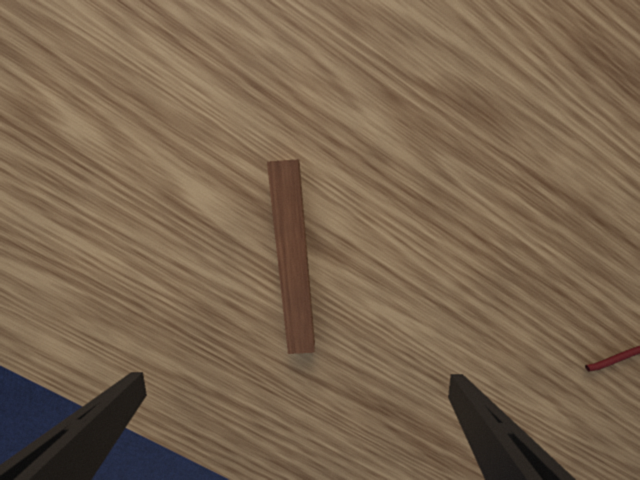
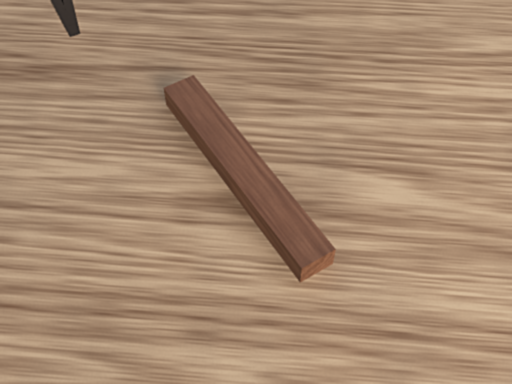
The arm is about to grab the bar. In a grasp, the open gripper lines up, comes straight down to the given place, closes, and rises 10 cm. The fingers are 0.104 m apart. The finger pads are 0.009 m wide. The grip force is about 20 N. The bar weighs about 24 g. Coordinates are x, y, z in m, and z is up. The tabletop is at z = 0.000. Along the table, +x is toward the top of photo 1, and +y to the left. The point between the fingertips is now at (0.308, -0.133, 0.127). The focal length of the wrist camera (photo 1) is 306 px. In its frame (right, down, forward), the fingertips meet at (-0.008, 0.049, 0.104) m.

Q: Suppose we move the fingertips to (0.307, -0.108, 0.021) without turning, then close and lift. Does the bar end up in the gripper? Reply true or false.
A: false

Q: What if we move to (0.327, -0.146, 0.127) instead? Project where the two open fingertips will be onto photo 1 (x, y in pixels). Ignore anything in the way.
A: (174, 337) and (493, 338)

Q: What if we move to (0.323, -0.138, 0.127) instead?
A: (152, 345) and (468, 347)

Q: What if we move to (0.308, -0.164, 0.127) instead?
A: (233, 384) and (540, 386)

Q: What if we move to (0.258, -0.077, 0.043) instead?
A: (144, 358) and (303, 359)

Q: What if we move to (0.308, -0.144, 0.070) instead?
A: (227, 307) and (427, 308)

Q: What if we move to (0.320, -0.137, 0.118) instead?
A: (164, 339) and (451, 340)

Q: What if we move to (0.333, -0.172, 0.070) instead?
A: (278, 263) and (486, 263)

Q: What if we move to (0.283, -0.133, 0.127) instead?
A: (154, 444) and (441, 447)
